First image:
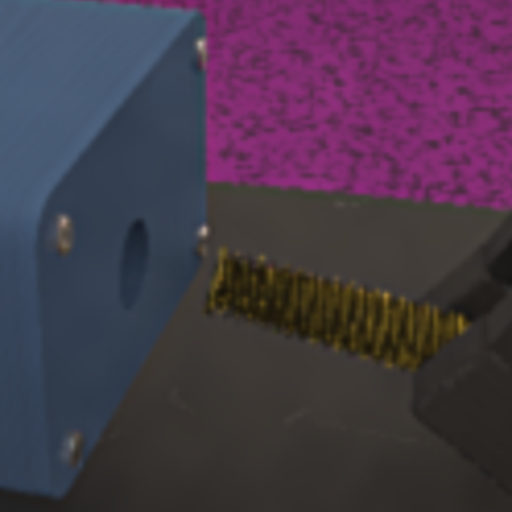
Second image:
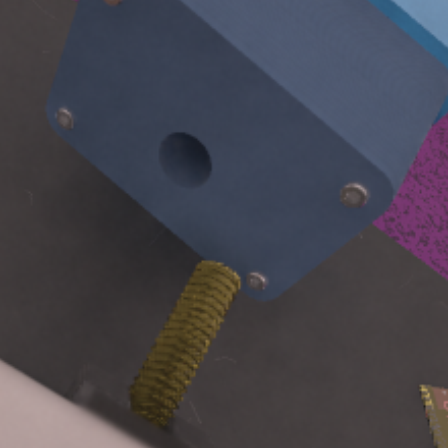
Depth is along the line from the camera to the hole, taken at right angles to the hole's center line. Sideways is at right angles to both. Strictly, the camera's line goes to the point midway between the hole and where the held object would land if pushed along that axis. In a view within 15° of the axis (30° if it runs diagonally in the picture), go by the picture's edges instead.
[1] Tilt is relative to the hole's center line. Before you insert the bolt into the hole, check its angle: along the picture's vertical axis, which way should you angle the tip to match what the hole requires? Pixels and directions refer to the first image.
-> Down
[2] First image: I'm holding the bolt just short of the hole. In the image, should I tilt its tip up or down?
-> Down
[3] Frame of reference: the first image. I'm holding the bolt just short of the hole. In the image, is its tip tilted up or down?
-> Up
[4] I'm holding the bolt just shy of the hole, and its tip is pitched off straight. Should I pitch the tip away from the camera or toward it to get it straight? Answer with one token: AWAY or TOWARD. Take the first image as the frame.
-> AWAY
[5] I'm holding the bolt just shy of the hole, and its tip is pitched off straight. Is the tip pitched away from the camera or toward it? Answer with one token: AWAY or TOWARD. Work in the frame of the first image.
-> TOWARD
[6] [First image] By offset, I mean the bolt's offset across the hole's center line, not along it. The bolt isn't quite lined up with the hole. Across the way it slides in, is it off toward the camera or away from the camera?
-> away
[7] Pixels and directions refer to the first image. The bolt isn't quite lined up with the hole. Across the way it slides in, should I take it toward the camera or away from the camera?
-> toward
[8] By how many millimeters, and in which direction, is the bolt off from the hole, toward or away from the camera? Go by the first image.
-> 22.9 mm away from the camera
